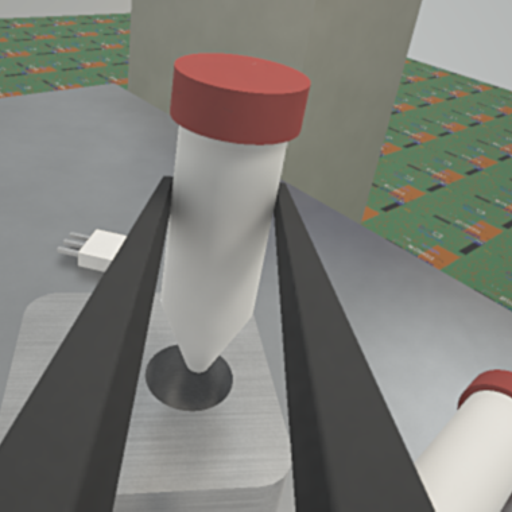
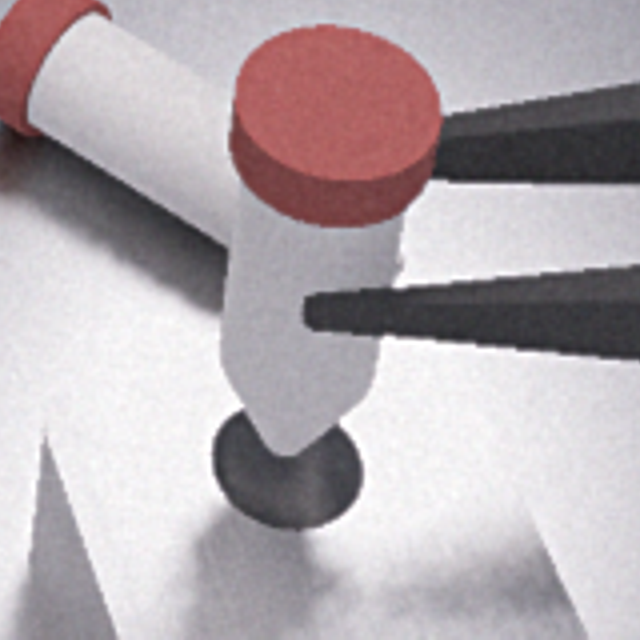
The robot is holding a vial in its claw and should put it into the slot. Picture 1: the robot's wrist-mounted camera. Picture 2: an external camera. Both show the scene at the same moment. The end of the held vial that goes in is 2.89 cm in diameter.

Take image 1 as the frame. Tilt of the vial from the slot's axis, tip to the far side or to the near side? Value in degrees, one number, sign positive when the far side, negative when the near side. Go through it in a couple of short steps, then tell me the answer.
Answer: If it were straight, the vial would be seen about 45° from end-on
It's seen about 46° from end-on
Its back end leans 46 - 45 = 1° to the far side, so its tip points to the near side
Answer: -1
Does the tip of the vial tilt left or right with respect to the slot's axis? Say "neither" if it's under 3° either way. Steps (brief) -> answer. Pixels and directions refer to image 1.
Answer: Tip at (197, 364)
50 mm back along its center line: (217, 235)
If it were straight, that would be at (214, 237)
The difference has a component of 2.4 px right
At about 3.45 px/mm, that's 2.4 / 3.45 = 0.7 mm
Its back end leans asin(0.7 / 50) = 1° that way, so its tip points left
Answer: neither
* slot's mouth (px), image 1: (189, 375)
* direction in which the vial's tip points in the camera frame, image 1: [-0.13, 0.89, 0.44]
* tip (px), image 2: (284, 440)
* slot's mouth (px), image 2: (287, 464)
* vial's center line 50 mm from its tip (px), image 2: (309, 277)
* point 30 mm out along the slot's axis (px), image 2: (306, 371)
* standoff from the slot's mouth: 4.7 mm
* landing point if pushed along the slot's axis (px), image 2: (281, 454)
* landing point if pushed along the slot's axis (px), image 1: (196, 374)
